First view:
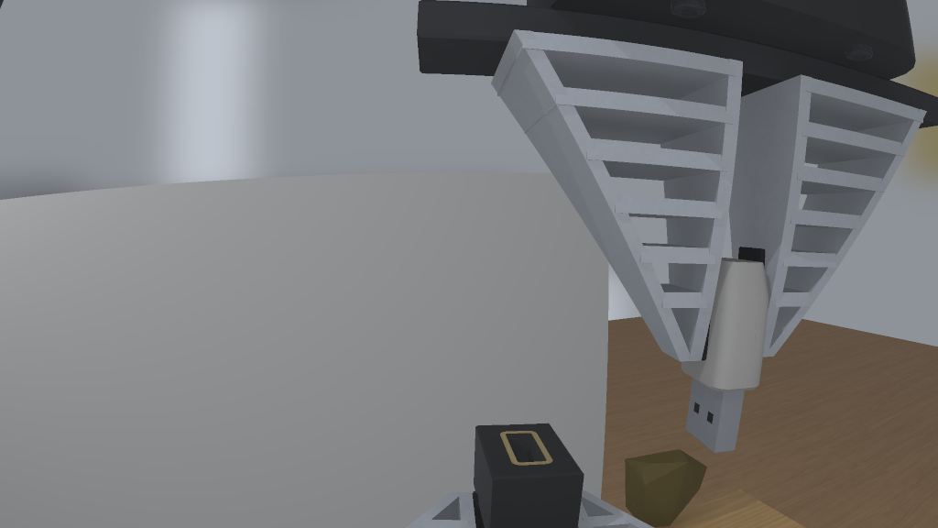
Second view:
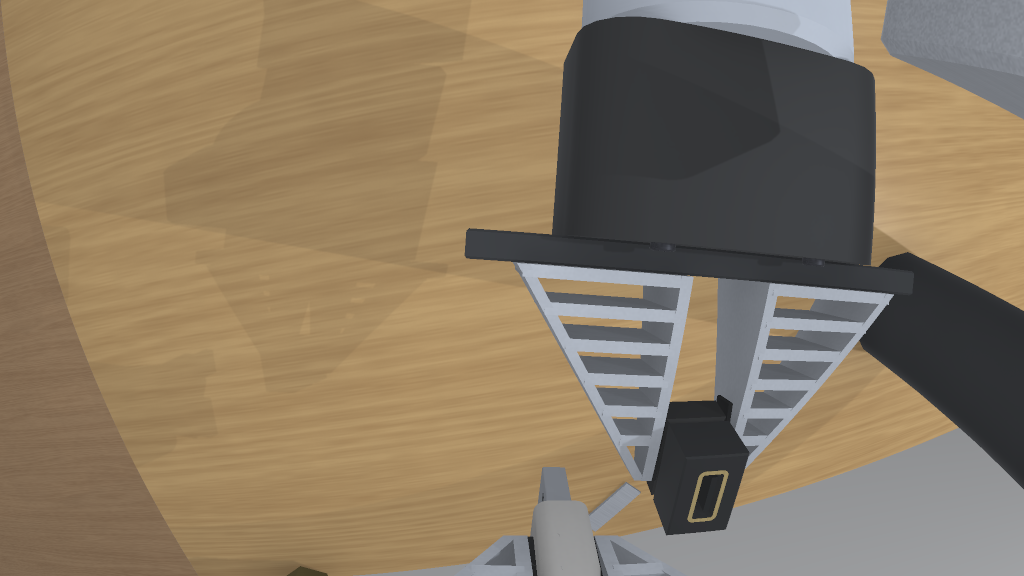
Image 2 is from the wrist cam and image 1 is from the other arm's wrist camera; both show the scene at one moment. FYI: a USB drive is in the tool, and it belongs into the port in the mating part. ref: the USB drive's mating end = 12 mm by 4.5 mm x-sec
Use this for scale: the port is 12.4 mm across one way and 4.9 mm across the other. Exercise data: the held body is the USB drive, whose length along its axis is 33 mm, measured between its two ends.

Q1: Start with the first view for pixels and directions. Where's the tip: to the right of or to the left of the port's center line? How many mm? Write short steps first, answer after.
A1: Tip at (709,440), port at (524,446)
Gap along the axis ≈ 0.1 mm
Pushed straight in, it lands at (709,441)
Its miss has a component of 183.5 px right
Scale that way ≈ 5.55 px/mm
Offset = 183.5 / 5.55 = 33.1 mm
=> right, 33.1 mm
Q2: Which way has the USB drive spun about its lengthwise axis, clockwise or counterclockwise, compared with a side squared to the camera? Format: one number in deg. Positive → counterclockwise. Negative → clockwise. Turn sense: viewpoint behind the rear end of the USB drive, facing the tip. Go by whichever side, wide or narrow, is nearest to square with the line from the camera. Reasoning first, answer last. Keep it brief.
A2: Across its tip, its midline runs from (698,441) to (719,439)
Square to the camera, that would run from (697,438) to (720,441)
So it's rolled about 32° counterclockwise
=> 32
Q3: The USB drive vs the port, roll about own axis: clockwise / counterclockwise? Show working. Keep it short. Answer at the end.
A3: Across its tip, its midline runs from (698,441) to (719,439)
Matched to the port, that would run from (699,441) to (719,438)
So it's rolled about 2° clockwise
=> clockwise
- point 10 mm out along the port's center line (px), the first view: (528,393)
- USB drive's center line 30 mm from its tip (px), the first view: (727,279)
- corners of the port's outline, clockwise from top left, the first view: (504,433), (531,432), (547,461), (517,462)
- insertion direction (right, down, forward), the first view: [-0.03, 1.00, 0.08]
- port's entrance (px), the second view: (707,497)
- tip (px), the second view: (550,489)
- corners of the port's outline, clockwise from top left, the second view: (703,475), (724,473), (711,517), (691,519)
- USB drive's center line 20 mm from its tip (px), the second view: (561,562)
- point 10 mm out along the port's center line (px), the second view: (722,528)
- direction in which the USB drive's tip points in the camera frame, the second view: [-0.04, -0.34, 0.94]
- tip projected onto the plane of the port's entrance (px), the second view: (550,489)
